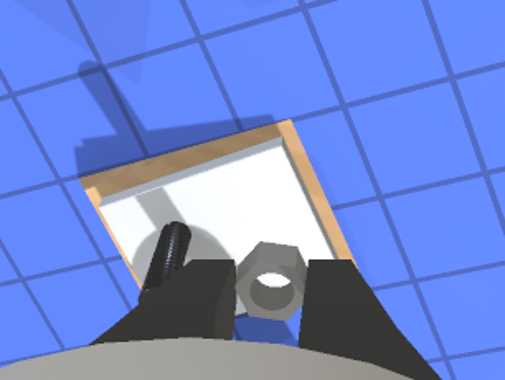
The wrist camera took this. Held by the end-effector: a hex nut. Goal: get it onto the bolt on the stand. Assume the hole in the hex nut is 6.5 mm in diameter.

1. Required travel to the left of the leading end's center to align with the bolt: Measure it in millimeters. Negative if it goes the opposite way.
17.5
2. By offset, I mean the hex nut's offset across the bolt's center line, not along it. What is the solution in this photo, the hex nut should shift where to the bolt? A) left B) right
A
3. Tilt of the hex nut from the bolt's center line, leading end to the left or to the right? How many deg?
0.3 deg right
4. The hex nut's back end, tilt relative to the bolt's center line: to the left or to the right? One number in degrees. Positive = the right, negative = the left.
-0.3
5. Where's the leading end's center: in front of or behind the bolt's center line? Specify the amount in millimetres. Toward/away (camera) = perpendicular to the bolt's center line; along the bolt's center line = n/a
20.2 mm in front
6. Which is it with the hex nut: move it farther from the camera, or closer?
Move it farther from the camera, 20.2 mm.
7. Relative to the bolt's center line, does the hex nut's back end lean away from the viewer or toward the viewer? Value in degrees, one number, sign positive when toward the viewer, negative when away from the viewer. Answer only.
0.0
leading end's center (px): (274, 269)
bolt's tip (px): (154, 302)
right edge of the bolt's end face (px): (171, 306)
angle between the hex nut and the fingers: 0.0 deg
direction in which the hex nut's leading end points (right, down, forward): [0.02, -0.33, 0.94]
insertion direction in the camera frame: [0.02, -0.33, 0.94]
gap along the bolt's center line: 11.0 mm
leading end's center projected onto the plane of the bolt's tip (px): (279, 225)
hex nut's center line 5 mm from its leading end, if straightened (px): (272, 291)
